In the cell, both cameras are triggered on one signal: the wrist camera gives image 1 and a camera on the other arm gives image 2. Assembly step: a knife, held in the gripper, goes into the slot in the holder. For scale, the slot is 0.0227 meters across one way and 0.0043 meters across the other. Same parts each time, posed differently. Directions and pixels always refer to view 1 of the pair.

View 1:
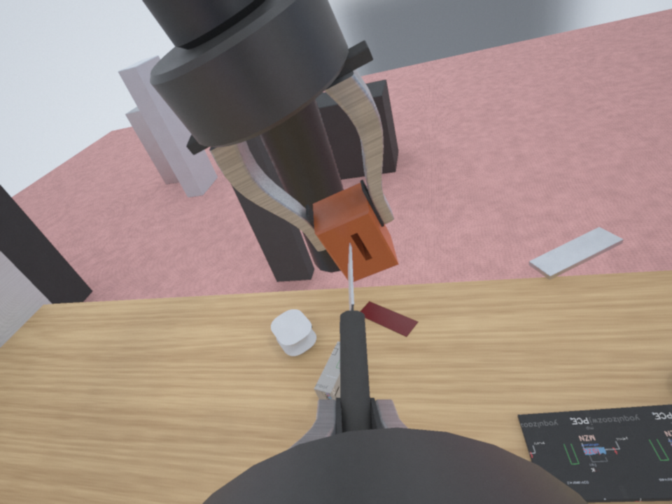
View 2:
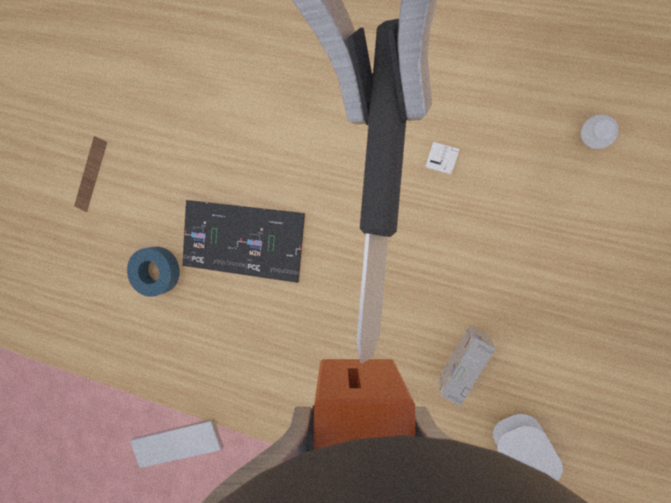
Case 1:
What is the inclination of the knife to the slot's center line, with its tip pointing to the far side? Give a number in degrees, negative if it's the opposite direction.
-2
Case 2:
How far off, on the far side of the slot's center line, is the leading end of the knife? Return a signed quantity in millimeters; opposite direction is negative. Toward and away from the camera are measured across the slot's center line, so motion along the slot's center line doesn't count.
-8
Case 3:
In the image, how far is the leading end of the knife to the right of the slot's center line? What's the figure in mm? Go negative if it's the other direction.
-7
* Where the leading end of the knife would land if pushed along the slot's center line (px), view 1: x=347, y=238
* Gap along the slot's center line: 10 mm

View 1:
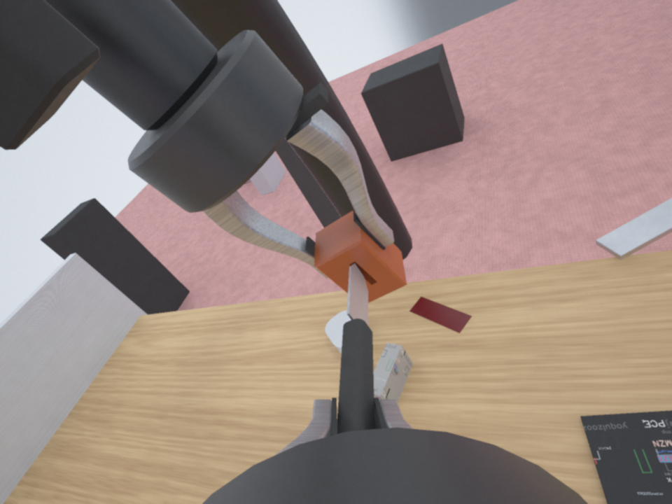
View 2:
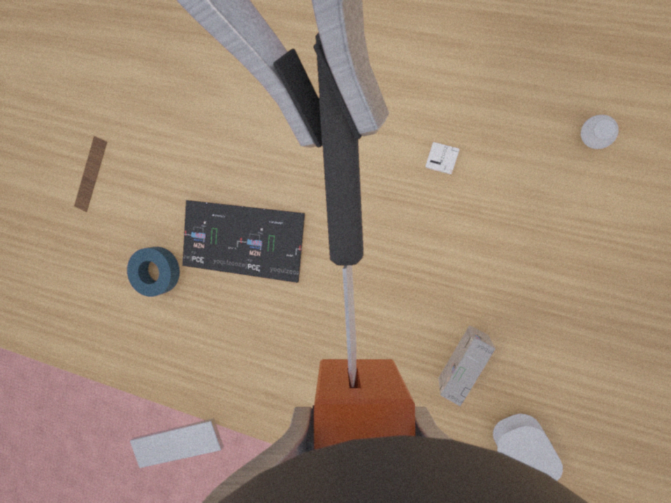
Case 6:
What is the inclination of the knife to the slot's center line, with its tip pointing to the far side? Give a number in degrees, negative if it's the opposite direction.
10
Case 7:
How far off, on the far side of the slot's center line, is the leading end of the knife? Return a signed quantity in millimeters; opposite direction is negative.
-4
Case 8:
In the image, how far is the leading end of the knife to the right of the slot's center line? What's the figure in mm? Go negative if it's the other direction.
-3
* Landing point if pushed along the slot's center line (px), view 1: x=358, y=269
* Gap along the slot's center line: 1 mm

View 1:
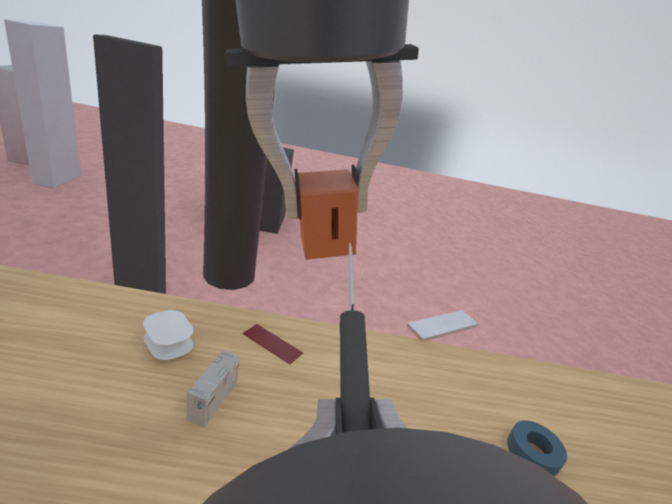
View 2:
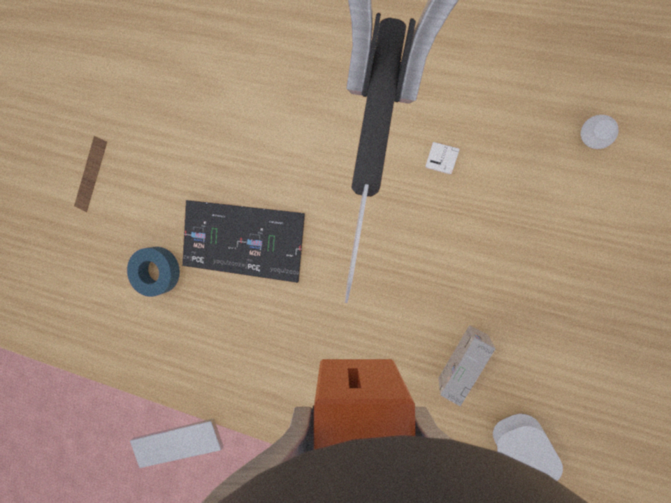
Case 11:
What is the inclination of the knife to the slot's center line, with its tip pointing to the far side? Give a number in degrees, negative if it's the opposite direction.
-6
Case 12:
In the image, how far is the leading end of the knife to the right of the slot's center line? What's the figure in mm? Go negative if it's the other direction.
3
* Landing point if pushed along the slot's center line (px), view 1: x=339, y=223
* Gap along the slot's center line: 29 mm

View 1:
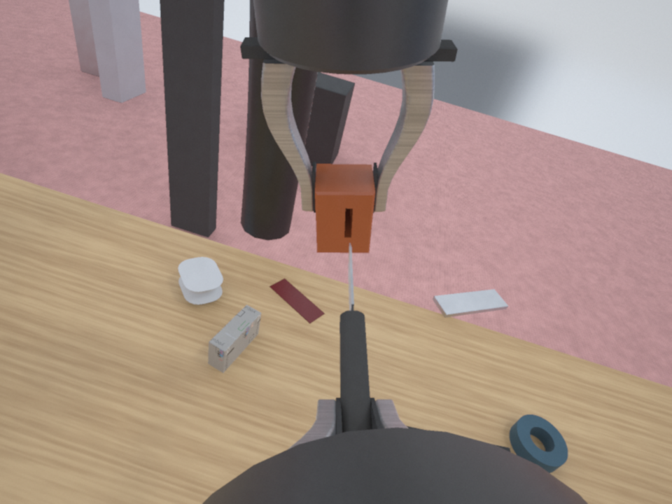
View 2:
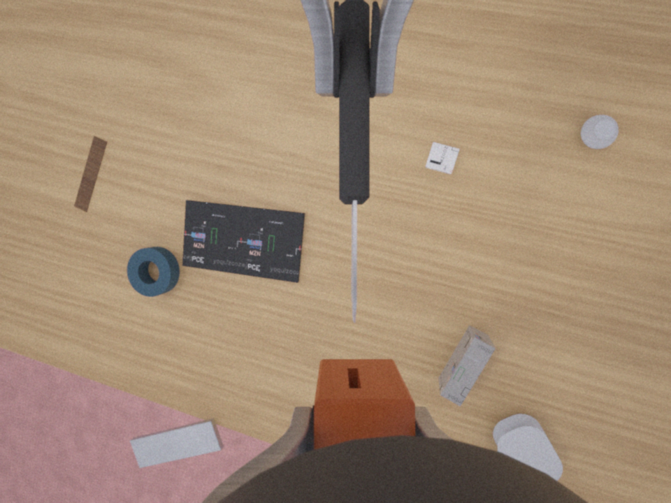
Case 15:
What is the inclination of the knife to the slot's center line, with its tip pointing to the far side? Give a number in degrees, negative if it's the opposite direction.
0
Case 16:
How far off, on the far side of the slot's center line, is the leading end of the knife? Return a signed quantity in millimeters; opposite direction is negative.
0
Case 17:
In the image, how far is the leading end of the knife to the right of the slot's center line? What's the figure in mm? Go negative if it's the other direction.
0
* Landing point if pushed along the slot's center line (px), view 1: x=348, y=223
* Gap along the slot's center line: 22 mm

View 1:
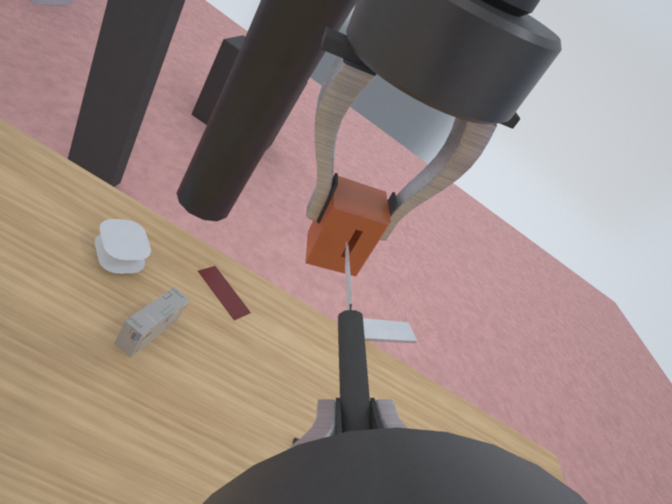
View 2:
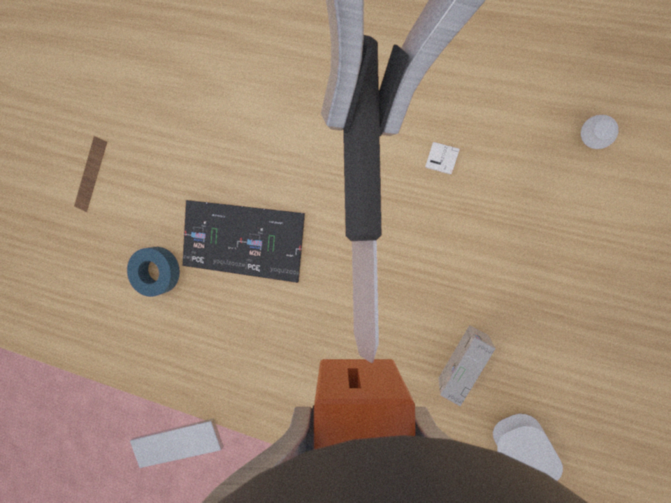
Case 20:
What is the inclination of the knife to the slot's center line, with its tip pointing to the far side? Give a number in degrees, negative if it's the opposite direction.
-1
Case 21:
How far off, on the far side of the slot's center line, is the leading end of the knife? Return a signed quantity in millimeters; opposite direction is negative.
-4
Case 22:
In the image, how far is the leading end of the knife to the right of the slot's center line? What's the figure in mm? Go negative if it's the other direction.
-3
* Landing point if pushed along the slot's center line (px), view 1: x=345, y=239
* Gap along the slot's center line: 8 mm
